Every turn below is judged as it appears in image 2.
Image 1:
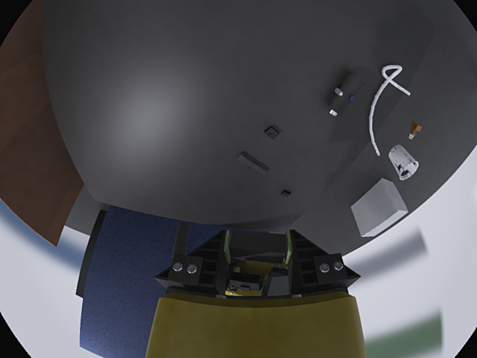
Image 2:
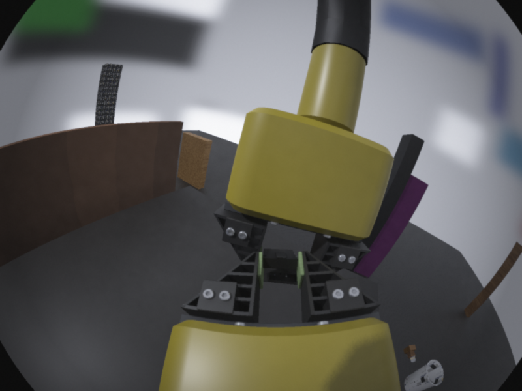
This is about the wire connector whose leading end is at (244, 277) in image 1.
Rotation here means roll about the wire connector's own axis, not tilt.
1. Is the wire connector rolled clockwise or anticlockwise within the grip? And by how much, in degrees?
Clockwise, 6°
